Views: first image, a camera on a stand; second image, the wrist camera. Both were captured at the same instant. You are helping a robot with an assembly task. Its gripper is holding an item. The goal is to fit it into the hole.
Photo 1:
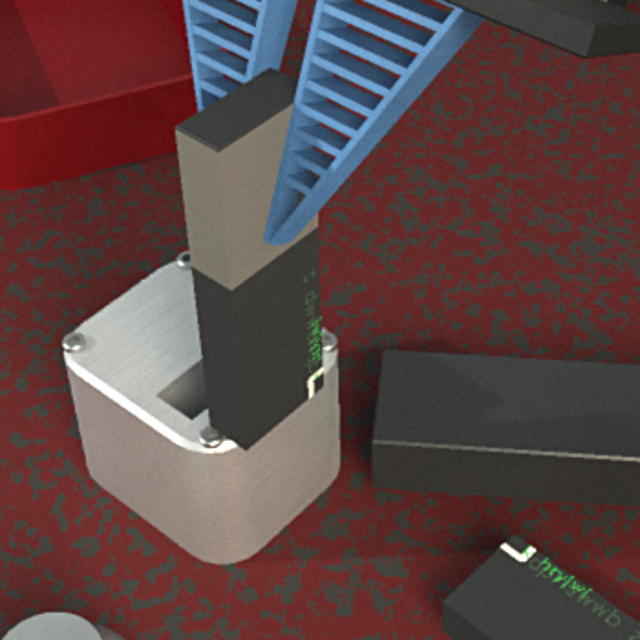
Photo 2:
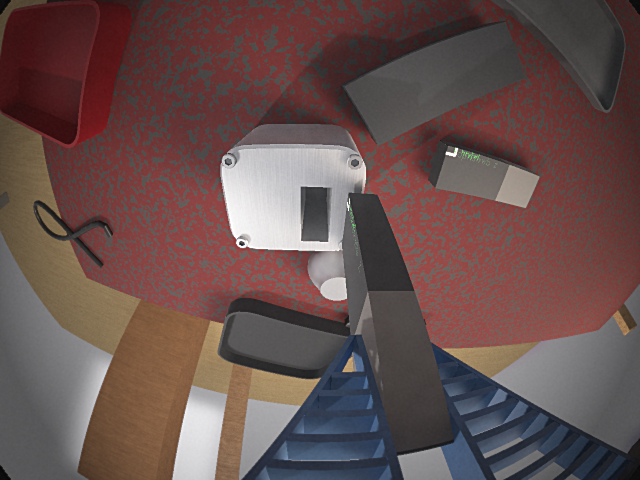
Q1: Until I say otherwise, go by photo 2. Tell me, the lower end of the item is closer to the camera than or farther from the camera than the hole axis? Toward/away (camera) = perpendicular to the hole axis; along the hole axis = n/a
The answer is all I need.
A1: Farther
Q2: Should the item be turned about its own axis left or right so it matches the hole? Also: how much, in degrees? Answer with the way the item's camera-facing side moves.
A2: Left, 1 degree
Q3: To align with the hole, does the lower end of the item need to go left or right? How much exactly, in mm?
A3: Left, 17.8 mm
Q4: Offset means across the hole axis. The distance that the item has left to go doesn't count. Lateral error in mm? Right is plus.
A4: 17.8 mm
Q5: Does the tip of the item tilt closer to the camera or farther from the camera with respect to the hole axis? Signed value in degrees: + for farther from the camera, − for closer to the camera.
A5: 0
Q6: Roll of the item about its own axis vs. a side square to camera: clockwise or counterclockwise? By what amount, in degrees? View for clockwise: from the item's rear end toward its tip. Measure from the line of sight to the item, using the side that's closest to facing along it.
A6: Clockwise, 19 degrees
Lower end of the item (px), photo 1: [267, 406]
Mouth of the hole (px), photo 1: [213, 375]
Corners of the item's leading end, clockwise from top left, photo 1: [209, 426], [287, 363], [323, 386], [246, 451]
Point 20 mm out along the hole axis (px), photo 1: [207, 315]
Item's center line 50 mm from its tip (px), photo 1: [255, 243]
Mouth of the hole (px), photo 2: [315, 216]
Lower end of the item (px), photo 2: [358, 221]
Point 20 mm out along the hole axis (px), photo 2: [314, 246]
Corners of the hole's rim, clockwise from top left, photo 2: [300, 186], [332, 187], [328, 242], [300, 241]
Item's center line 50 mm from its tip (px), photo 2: [379, 324]
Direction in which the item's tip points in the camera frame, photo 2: [0.00, -0.61, 0.79]
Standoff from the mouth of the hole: 2.1 mm
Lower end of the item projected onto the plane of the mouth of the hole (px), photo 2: [357, 218]
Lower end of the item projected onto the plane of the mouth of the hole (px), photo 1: [268, 412]
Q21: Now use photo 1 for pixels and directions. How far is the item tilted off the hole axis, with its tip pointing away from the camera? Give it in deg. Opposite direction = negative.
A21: 0
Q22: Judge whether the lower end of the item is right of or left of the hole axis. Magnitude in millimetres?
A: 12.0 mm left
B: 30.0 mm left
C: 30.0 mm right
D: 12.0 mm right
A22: D
